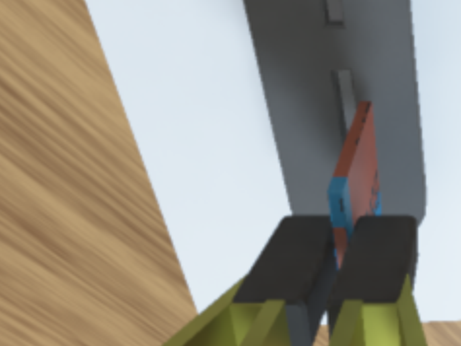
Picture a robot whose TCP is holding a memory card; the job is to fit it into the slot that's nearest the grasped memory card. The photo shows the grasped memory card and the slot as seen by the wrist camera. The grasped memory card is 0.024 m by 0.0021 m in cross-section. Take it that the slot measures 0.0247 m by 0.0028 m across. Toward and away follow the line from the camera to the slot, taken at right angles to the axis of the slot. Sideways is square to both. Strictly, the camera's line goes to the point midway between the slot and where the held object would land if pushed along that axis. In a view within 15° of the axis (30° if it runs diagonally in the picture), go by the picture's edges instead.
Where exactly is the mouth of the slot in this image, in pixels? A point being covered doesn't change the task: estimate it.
(351, 136)

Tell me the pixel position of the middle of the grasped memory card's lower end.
(371, 162)

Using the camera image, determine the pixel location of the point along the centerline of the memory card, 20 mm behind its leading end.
(356, 220)

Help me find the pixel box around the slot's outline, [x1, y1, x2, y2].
[333, 71, 367, 195]

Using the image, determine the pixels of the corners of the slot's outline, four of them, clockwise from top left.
(333, 71), (349, 71), (367, 194), (353, 195)

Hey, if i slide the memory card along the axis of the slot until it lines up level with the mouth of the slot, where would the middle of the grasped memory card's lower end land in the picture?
(373, 156)

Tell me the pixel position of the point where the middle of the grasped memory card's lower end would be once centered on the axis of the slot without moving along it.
(349, 142)

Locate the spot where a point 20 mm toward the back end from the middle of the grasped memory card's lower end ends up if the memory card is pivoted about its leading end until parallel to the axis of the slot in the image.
(356, 220)

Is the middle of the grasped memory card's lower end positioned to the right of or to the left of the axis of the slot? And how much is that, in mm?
right, 5 mm

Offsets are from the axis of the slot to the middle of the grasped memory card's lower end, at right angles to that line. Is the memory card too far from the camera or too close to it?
Too far from the camera, by 2 mm.

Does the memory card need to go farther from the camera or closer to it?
Closer to the camera, by 2 mm.

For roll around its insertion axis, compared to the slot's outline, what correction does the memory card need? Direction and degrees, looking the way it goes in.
Counterclockwise 2.3°

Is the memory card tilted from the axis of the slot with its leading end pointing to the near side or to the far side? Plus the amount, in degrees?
0.0 degrees

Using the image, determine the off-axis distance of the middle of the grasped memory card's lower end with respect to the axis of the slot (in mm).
5 mm
